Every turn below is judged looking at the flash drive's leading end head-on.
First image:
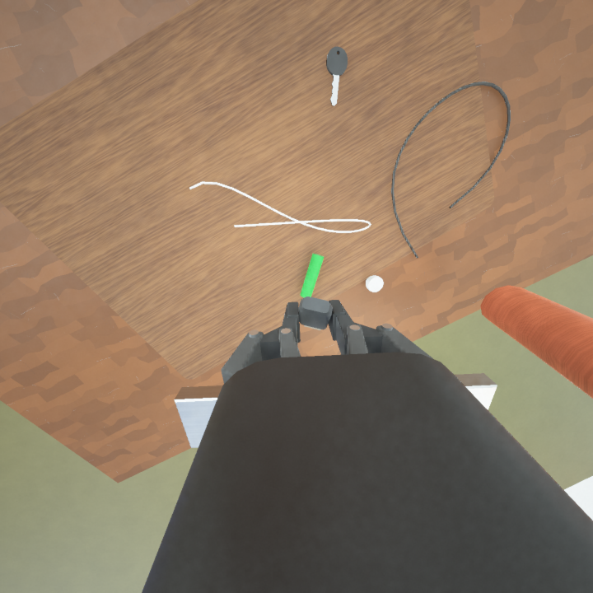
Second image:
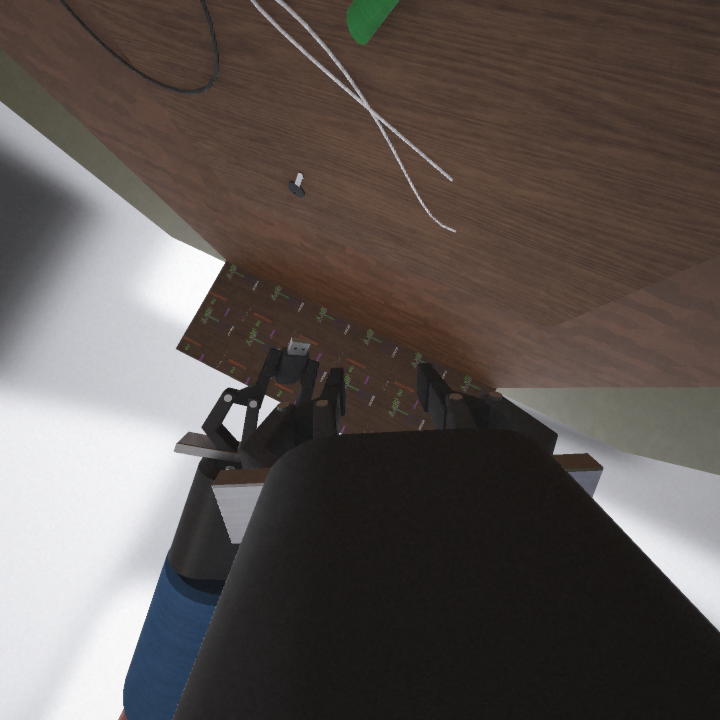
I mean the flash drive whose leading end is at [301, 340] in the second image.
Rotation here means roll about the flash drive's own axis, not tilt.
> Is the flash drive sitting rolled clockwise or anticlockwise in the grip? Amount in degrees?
Anticlockwise, 17°
